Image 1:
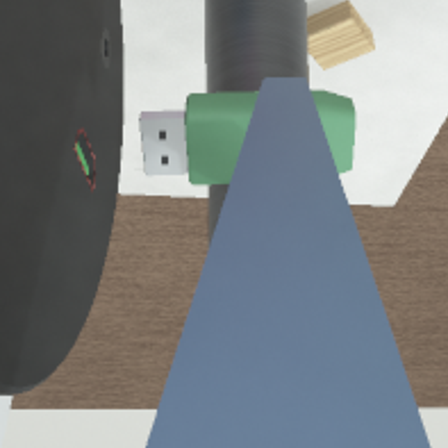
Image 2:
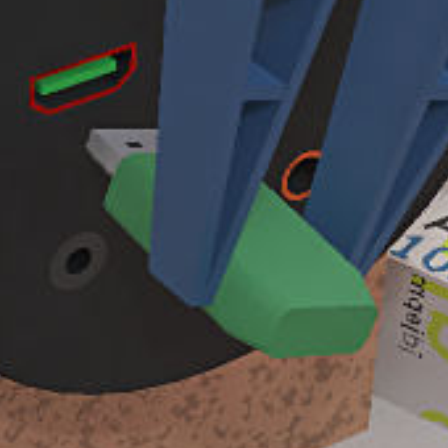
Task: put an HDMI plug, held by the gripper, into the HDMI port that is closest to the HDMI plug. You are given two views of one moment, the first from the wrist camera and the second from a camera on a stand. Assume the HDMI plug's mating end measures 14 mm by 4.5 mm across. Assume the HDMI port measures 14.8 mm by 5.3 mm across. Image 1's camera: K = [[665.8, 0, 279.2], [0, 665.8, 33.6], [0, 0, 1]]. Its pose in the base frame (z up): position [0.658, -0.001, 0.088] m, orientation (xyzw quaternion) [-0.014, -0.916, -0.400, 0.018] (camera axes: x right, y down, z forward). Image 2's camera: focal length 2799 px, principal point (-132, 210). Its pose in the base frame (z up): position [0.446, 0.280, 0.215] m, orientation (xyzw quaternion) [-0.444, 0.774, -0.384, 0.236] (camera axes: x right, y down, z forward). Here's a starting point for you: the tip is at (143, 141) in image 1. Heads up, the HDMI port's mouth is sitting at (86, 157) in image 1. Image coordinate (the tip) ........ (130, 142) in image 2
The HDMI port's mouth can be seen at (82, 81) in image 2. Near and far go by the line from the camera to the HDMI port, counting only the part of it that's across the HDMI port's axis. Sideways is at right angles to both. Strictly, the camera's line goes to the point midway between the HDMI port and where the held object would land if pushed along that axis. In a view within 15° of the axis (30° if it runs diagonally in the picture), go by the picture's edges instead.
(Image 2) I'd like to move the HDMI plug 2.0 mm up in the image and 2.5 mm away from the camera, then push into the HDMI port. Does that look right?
No. That move goes the wrong way. Swing the HDMI plug's tail end 2° up in the image, pivoting on its tip. Roll it 19° counterclockwise, as seen from its tail end. Move the HDMI plug 2.0 mm up in the image and 2.5 mm towards the camera. Then push it straight in.
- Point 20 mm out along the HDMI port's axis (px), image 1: (187, 153)
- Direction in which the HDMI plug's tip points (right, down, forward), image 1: [-1.00, 0.02, -0.06]
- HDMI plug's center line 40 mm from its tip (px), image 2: (311, 320)
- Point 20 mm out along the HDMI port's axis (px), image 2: (171, 158)
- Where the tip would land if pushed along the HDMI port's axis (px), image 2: (82, 101)
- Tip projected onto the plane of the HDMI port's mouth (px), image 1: (88, 143)
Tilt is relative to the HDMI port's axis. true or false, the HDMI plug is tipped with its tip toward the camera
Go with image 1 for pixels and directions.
true
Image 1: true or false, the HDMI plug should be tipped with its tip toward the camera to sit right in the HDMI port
false
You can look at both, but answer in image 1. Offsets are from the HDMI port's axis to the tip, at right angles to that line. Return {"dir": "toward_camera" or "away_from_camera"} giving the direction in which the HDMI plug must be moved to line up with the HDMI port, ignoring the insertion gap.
{"dir": "toward_camera"}
